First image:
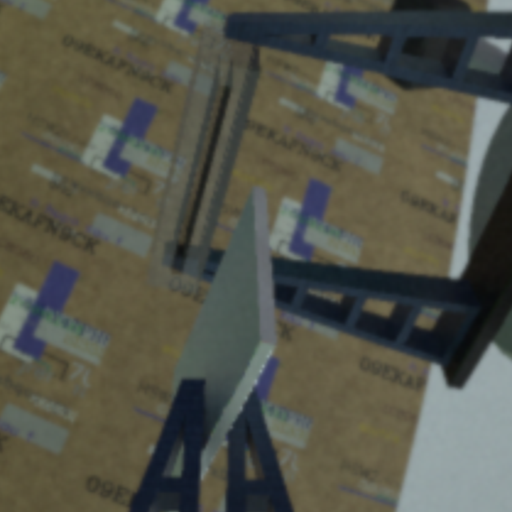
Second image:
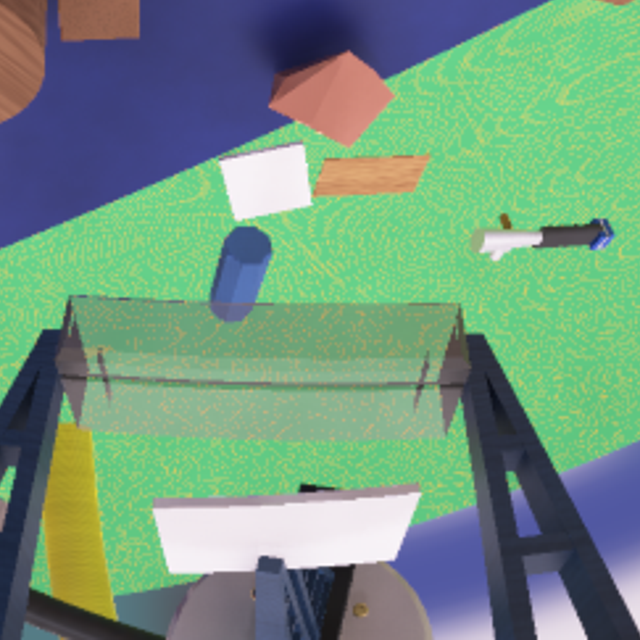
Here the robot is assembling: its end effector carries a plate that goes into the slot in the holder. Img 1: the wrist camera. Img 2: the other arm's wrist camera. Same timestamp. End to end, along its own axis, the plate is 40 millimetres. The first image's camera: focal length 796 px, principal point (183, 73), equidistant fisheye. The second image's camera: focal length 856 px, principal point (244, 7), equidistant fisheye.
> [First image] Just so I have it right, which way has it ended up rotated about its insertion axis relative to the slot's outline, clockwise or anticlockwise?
Clockwise
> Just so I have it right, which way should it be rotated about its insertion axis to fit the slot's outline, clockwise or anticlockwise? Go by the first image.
Anticlockwise
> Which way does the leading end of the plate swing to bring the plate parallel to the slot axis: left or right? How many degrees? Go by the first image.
1 degree right
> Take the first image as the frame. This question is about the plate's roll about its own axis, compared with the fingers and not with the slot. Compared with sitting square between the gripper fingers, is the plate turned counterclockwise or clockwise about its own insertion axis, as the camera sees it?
Clockwise
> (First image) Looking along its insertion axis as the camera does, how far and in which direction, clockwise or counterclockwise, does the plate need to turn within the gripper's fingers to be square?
It needs to turn 17° counterclockwise in the fingers.
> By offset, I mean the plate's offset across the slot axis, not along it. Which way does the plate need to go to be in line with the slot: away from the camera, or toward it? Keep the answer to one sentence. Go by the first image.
It needs to go toward the camera.
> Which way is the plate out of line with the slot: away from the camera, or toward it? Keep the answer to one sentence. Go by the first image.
It is out of line away from the camera.
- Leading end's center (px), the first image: (215, 288)
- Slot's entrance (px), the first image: (198, 187)
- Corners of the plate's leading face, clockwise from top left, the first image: (253, 184), (265, 188), (184, 372), (173, 370)
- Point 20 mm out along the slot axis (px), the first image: (194, 242)
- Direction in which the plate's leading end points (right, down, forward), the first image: [0.05, -0.43, 0.90]
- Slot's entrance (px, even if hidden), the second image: (262, 408)
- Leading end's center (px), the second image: (287, 498)
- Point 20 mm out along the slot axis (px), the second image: (261, 457)
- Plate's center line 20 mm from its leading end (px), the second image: (284, 535)
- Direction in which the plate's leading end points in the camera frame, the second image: [-0.01, -0.83, -0.55]
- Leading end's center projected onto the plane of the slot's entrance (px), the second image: (292, 437)
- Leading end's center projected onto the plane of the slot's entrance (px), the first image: (218, 211)
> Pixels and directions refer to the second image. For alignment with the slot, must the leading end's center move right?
No
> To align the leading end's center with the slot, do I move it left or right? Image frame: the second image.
Left
